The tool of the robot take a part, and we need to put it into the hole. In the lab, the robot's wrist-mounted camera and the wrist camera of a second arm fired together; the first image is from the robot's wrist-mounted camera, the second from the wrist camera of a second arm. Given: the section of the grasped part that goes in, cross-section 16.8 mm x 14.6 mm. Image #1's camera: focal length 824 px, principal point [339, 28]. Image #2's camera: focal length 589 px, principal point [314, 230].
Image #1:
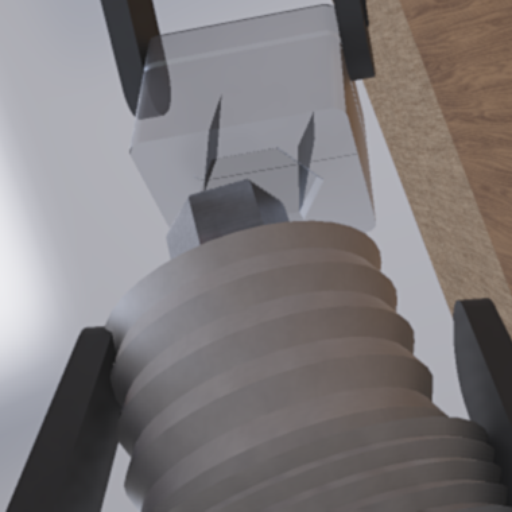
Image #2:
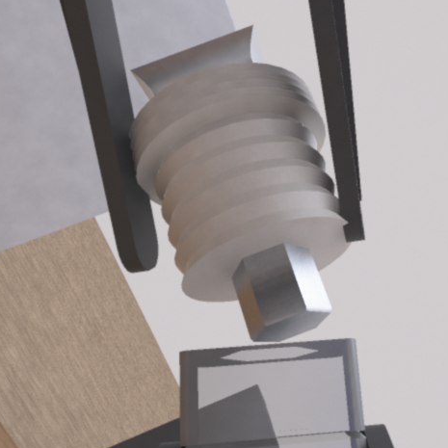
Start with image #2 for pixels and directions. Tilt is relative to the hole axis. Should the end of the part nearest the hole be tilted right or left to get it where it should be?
left
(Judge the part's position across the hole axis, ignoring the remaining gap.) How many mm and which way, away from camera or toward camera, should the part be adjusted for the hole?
1.5 mm away from the camera.
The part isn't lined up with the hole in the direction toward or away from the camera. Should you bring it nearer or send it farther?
Farther
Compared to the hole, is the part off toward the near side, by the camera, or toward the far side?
Toward the near side, 1.5 mm.
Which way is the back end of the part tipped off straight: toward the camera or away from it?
The back end is tipped away from the camera.
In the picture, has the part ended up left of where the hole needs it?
No
